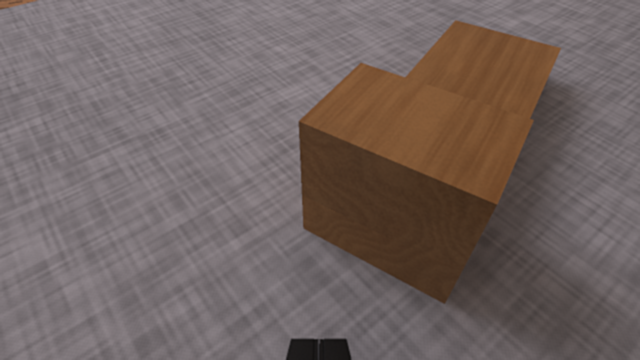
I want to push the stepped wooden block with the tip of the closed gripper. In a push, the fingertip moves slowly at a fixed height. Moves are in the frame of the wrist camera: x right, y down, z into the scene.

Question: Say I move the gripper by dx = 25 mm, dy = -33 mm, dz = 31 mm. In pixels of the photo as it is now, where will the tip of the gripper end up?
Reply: [394, 215]

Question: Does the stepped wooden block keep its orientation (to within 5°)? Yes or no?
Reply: Yes
